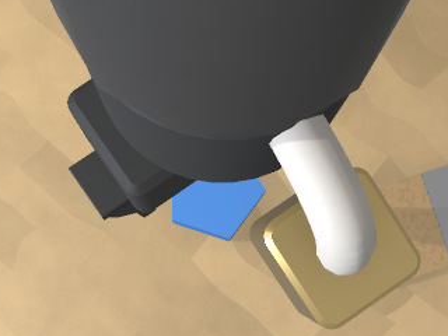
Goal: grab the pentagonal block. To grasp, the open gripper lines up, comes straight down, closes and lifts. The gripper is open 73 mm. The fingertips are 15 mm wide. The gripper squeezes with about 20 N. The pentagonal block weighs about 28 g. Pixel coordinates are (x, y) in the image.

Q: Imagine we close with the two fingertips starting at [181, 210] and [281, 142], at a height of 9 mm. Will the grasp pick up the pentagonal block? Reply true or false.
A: false
